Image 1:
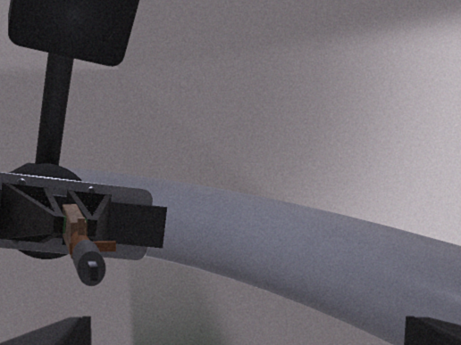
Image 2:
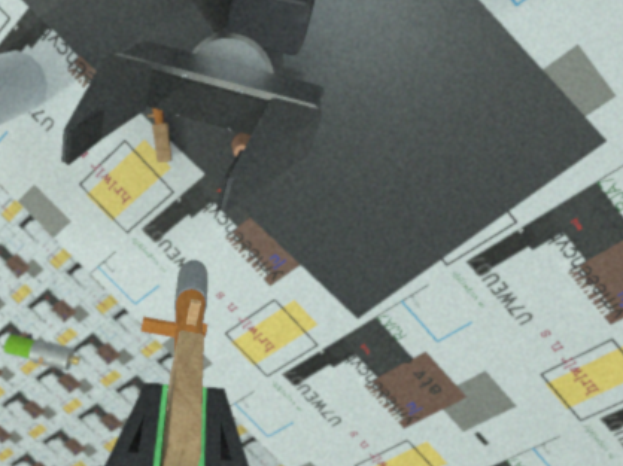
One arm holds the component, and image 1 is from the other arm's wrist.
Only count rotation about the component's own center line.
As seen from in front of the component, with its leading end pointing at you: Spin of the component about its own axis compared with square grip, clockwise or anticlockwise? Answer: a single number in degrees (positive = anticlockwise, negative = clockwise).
+7
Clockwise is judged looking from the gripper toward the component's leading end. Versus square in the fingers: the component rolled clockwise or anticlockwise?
Clockwise
